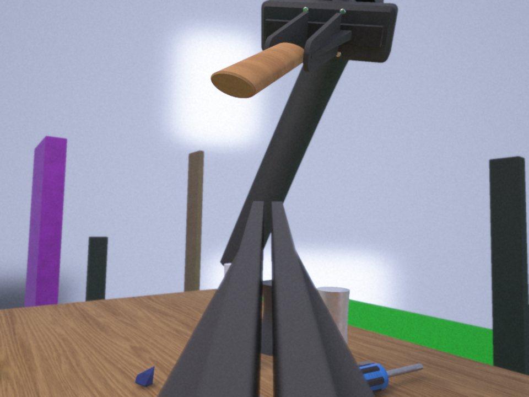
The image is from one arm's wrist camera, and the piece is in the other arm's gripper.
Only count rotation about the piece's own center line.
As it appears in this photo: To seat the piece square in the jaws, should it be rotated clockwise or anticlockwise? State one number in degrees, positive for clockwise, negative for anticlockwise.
-11
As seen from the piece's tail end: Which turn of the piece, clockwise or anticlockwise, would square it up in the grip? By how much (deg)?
11° clockwise
